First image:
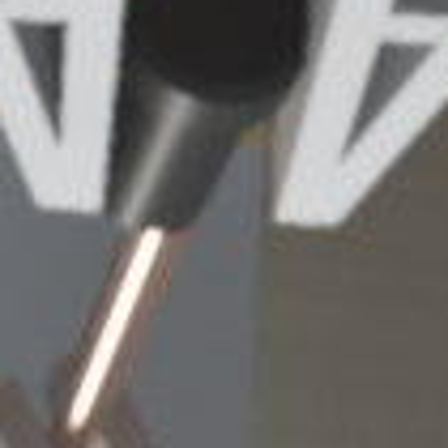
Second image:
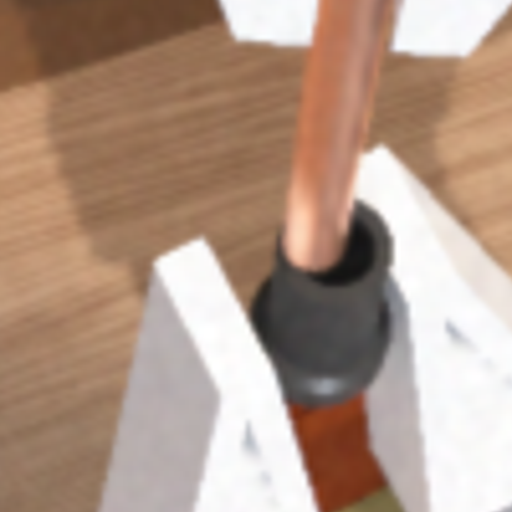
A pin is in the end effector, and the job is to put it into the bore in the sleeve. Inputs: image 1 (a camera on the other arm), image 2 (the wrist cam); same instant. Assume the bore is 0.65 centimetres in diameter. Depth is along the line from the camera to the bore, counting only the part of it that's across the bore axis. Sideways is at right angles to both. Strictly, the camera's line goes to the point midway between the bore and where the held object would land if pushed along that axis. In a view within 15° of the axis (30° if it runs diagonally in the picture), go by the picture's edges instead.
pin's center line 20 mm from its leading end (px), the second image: [328, 149]
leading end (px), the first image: [167, 204]
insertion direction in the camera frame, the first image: [0.15, -0.36, -0.92]
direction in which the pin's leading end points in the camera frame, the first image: [0.13, -0.38, -0.92]
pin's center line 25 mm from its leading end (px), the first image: [114, 331]
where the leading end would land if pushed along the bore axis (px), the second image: [309, 260]
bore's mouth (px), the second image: [335, 248]
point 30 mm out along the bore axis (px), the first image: [81, 325]
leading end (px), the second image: [313, 240]
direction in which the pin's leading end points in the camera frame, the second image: [0.01, 0.33, 0.94]
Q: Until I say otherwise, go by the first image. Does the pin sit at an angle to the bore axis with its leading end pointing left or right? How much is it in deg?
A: 2 degrees left
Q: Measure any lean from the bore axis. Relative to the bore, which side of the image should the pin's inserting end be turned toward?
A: Right
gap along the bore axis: 4.7 mm
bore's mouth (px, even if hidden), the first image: [149, 174]
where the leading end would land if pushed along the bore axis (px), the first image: [180, 177]
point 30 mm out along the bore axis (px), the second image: [367, 100]
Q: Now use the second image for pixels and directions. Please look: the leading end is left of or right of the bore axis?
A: left
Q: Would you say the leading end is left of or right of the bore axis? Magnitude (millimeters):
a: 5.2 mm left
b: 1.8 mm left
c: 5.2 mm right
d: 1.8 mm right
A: b
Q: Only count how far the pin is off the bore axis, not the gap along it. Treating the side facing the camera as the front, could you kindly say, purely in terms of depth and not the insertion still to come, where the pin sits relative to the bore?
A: In front of it
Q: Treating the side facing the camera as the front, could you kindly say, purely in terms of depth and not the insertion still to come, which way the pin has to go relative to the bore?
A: Toward the back
